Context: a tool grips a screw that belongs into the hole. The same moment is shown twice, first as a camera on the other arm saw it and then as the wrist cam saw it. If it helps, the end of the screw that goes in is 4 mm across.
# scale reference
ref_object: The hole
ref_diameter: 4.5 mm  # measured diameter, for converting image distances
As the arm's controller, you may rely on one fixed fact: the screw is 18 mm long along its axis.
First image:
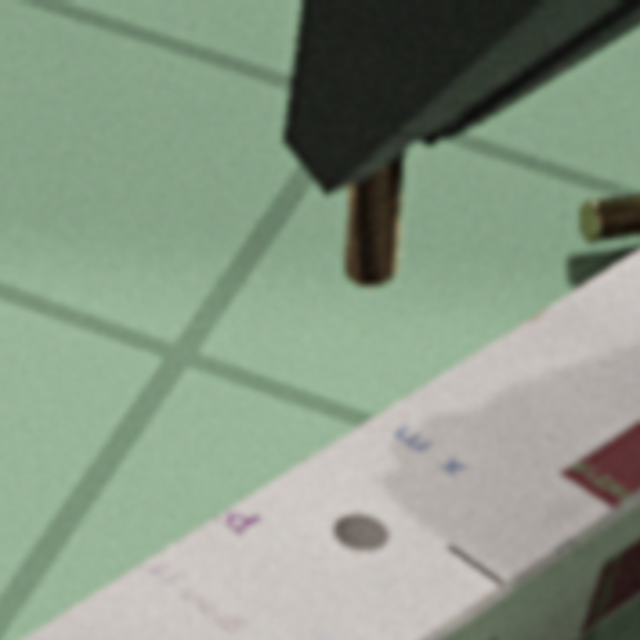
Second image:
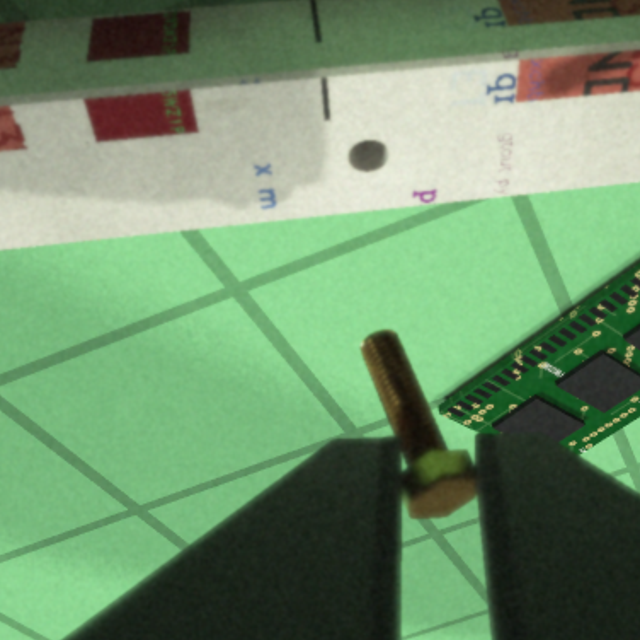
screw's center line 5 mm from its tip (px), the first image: (373, 221)
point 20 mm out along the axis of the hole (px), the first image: (411, 329)
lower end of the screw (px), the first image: (370, 270)
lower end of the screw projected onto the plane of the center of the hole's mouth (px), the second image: (355, 197)
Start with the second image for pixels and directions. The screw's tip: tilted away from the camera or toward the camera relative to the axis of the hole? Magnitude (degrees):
toward, 1.6 degrees
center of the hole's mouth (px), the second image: (368, 156)
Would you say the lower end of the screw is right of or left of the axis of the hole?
left
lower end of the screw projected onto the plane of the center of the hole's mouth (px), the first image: (319, 484)
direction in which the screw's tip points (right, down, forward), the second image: [-0.35, -0.67, 0.65]
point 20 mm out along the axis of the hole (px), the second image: (393, 292)
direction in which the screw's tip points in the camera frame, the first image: [0.13, 0.55, 0.83]
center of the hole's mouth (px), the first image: (360, 532)
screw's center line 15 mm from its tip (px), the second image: (433, 470)
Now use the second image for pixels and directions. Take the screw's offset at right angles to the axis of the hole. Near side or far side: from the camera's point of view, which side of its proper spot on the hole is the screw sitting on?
Far side
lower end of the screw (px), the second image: (378, 342)
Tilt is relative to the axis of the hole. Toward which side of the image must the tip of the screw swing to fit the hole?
Right
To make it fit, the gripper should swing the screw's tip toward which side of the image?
Right
